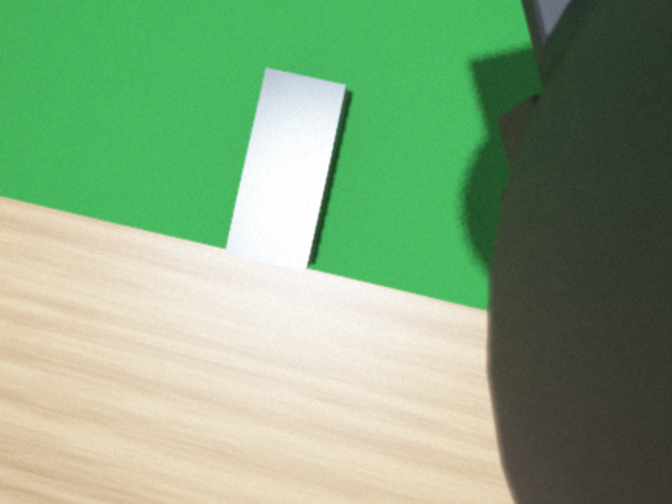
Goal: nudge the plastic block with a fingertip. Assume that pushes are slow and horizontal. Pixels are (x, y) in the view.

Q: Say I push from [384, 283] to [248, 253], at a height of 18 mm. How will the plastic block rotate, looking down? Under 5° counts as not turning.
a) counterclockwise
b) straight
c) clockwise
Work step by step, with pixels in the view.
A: In the view, it goes mostly left.
The center of mass is at [289, 170].
The push's line passes below the center of mass.
Pushing left, below the center of mass, turns it clockwise.
Answer: c
